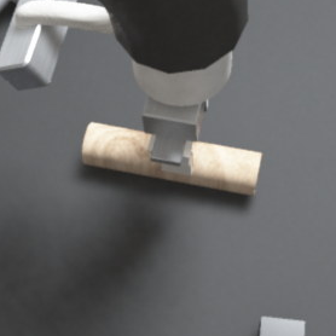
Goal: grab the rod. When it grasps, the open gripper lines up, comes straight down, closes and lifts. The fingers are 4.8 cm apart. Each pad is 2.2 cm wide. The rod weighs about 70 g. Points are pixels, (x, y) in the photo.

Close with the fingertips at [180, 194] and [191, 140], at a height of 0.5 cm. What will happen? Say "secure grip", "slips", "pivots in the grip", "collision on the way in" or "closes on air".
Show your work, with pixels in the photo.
Way in: clear.
The fingers overlap it by 2.8 cm from their tips.
Width at the pads: 3.3 cm
Once gripped, the pads press on it head-on.
Weight: about 70 g
Center of mass: [172, 158], 1.1 cm horizontally from the middle of where it's gripped
The pads can hold that.
Answer: secure grip
